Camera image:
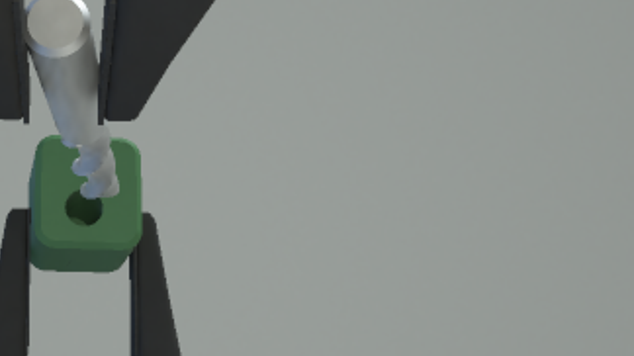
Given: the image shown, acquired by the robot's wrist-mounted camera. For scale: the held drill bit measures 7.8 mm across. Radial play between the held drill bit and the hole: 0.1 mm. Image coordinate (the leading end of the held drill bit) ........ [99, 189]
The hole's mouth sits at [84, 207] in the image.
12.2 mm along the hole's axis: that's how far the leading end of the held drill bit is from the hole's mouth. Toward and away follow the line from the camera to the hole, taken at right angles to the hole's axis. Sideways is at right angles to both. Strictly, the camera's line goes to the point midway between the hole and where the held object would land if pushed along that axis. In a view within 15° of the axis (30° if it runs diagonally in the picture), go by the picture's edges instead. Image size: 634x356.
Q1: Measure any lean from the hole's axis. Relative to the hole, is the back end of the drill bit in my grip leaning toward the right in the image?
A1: No

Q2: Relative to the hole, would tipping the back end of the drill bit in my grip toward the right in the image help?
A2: Yes

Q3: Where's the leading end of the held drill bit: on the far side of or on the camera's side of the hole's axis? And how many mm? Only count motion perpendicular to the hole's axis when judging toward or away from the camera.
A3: far side, 1.0 mm

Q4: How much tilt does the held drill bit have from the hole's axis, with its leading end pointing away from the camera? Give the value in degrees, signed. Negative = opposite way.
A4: 9

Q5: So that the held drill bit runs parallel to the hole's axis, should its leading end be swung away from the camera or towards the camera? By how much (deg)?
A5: towards, 9 degrees
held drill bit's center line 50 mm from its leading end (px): [81, 118]
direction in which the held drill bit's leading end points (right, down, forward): [0.03, 0.17, 0.98]
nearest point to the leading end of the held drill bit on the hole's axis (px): [91, 190]
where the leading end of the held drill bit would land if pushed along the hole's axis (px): [91, 206]
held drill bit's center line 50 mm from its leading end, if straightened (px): [145, 89]
